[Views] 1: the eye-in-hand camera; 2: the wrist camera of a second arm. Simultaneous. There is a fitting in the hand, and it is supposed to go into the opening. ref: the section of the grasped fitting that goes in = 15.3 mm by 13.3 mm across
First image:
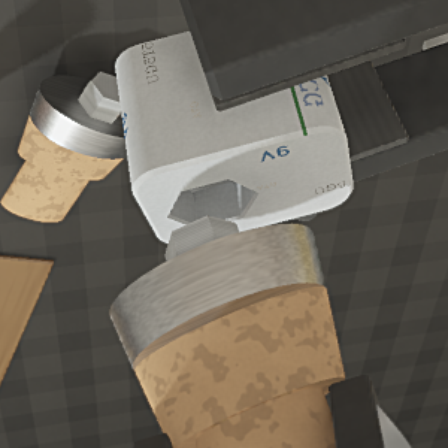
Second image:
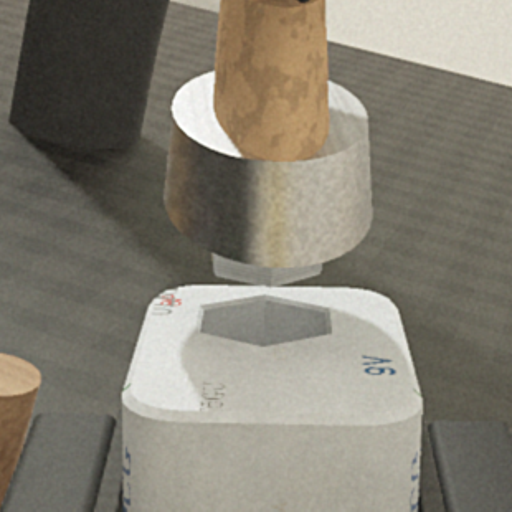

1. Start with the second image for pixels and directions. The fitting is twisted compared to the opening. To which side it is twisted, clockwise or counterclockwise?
Counterclockwise

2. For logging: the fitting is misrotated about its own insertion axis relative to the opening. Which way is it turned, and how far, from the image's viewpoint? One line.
counterclockwise 6 degrees

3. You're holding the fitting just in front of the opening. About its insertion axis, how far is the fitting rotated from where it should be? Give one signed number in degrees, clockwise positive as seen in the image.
-6°

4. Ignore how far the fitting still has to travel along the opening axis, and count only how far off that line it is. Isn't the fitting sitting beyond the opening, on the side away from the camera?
Yes

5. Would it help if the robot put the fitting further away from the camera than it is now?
No

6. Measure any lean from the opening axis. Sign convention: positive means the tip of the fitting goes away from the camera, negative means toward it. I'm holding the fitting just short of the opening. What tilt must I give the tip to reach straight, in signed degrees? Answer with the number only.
-7

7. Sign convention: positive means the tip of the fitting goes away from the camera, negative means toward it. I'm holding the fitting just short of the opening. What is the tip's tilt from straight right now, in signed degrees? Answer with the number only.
7

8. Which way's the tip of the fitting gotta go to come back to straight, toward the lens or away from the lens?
Toward
